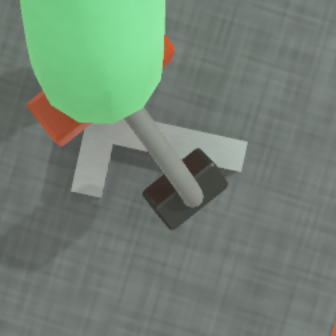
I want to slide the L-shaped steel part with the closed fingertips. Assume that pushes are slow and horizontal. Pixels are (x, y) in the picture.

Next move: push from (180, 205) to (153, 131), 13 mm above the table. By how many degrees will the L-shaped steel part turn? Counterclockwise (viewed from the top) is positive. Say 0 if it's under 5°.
23
